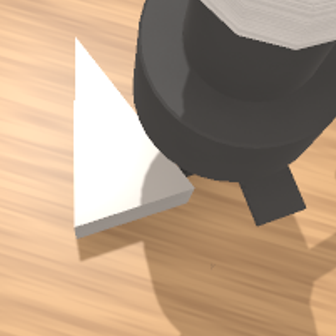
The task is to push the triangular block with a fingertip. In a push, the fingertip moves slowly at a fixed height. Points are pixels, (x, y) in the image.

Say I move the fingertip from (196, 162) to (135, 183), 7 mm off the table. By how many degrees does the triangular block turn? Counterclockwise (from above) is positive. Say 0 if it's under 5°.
-28
